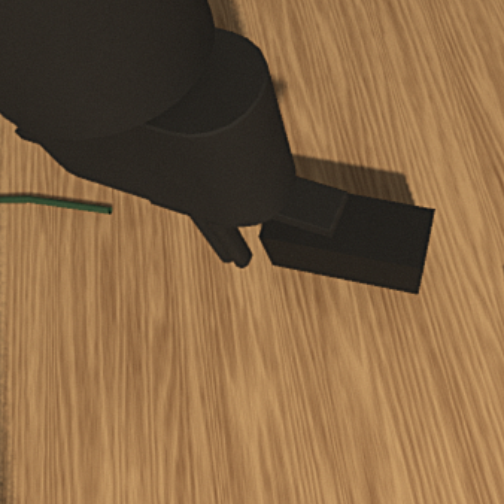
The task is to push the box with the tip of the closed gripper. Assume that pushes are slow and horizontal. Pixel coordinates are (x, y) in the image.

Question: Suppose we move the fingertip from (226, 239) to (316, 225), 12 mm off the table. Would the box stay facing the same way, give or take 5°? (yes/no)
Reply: no
